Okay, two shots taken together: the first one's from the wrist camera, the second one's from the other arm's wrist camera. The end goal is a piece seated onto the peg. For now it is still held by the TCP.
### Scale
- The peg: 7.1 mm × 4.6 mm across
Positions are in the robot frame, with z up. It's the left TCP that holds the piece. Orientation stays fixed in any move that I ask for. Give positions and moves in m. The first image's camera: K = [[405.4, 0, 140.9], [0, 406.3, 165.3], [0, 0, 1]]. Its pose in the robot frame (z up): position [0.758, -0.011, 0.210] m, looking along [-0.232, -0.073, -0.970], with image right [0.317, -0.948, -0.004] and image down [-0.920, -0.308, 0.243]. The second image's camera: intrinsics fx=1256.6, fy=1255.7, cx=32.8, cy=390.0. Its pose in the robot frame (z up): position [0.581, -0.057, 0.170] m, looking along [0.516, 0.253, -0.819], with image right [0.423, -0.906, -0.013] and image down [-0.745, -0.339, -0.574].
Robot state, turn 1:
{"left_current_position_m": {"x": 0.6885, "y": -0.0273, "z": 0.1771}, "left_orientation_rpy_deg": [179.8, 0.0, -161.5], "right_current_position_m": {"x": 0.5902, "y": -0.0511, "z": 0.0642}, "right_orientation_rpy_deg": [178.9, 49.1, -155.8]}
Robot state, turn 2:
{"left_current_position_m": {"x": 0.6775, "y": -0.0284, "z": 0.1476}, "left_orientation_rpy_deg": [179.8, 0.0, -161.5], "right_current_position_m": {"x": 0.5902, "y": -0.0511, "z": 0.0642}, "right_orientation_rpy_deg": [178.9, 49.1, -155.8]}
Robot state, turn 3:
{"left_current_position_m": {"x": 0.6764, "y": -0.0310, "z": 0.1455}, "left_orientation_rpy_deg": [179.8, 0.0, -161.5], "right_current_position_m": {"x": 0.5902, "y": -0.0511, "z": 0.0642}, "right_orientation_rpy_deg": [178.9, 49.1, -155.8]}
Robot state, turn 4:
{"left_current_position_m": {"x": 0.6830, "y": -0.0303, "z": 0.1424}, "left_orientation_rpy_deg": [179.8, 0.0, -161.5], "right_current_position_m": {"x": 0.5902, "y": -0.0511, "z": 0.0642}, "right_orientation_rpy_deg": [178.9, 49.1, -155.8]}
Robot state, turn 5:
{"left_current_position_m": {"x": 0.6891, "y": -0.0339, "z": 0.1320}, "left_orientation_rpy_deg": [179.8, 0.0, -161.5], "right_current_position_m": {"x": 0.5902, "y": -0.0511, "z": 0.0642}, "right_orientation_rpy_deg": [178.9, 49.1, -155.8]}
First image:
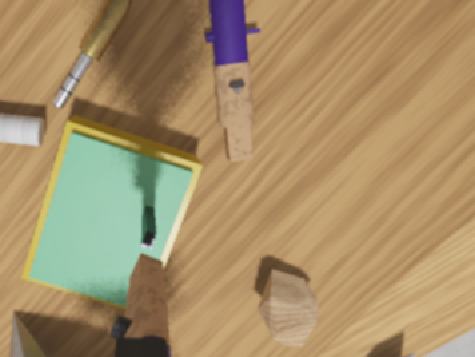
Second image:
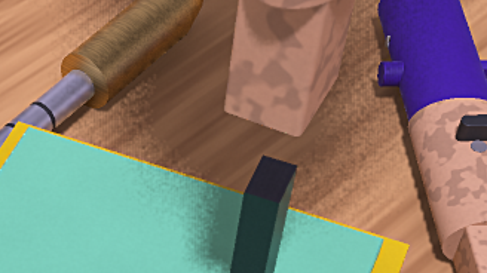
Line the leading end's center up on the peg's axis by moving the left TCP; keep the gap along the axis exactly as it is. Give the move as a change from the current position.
{"x": 0.0042, "y": 0.0001, "z": 0.0000}
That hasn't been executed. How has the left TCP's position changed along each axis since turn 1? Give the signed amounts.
{"x": 0.0006, "y": -0.0066, "z": -0.0451}
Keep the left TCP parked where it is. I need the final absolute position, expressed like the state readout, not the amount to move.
{"x": 0.6891, "y": -0.0339, "z": 0.1320}
